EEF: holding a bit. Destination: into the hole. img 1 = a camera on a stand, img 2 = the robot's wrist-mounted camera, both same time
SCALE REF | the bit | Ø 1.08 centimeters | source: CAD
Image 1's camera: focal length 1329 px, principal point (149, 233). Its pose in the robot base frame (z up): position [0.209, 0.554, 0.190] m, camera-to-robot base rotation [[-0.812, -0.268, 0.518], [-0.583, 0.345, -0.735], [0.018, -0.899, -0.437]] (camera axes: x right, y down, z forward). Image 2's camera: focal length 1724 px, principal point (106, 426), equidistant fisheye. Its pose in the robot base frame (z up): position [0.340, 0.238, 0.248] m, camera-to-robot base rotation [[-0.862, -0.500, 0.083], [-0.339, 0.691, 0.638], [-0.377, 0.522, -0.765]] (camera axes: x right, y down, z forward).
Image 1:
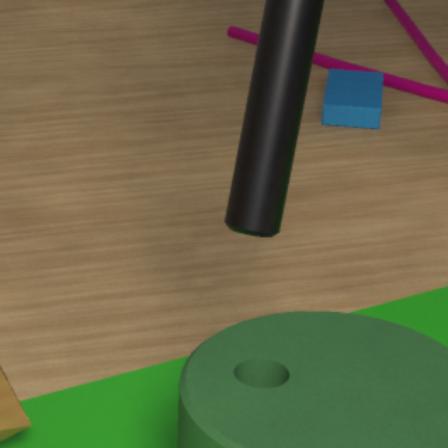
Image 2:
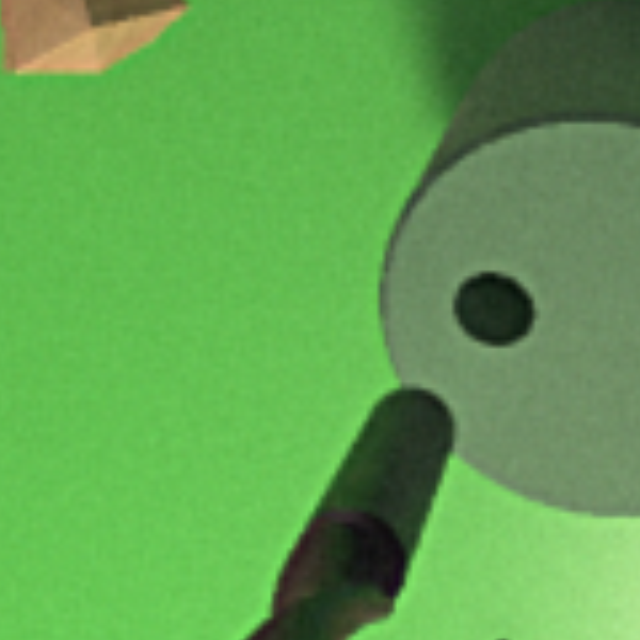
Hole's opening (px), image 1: (261, 373)
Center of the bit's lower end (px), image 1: (250, 232)
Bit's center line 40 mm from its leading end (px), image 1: (290, 24)
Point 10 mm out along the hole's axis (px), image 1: (264, 330)
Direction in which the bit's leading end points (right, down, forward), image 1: [-0.17, 0.97, 0.15]
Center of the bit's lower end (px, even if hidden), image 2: (412, 428)
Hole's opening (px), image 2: (494, 309)
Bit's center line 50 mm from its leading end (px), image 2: (350, 563)
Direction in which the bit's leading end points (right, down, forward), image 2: [0.28, -0.25, 0.93]
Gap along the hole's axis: 31 mm
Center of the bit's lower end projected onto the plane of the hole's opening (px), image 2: (466, 306)
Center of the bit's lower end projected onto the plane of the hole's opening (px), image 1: (242, 371)

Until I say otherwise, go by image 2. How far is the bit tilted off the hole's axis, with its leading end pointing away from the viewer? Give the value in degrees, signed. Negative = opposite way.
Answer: 19

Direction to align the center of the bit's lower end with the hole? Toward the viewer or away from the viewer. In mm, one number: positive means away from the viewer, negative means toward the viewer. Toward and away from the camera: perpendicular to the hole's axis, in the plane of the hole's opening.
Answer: -1

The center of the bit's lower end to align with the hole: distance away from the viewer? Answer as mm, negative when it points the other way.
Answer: -1

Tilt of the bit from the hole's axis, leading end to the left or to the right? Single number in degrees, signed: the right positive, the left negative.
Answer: 0

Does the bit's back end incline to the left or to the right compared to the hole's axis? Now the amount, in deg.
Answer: 0°

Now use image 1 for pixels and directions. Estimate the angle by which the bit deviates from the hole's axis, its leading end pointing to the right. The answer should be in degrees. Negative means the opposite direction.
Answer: -7

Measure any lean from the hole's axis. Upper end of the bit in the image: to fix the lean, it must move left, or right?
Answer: left
